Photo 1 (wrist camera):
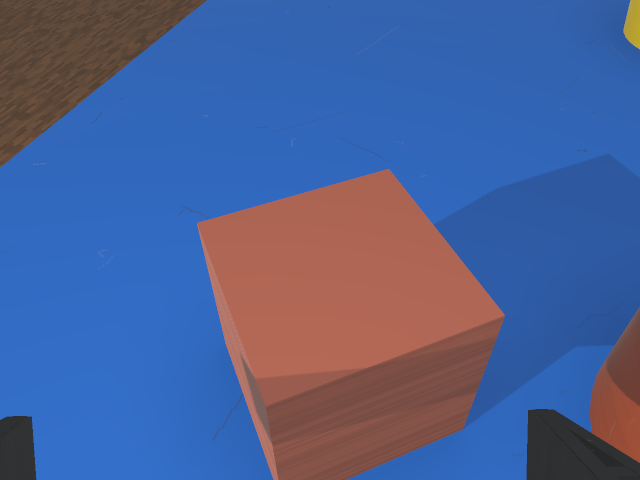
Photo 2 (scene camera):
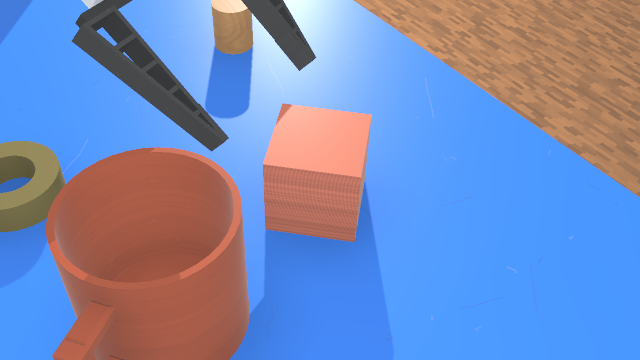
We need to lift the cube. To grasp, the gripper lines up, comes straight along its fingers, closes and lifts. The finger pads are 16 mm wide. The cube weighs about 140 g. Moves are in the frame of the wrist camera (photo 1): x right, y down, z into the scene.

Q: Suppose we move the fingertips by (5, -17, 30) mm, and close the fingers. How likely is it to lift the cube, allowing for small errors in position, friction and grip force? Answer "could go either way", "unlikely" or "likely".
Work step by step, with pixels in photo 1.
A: Open fingertips: (123, 335) and (501, 330)
Their height above the table: 43 mm
Way in: clear.
The fingers overlap it by 25 mm from their tips.
Width at the pads: 58 mm
Once gripped, the pads press on it about 5° from head-on.
Weight: about 140 g
Center of mass: (337, 332)
The pads can hold that.
Answer: likely

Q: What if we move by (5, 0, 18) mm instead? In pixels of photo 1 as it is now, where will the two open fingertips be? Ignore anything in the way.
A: (101, 425) and (520, 420)

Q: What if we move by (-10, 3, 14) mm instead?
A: (21, 448) and (453, 442)
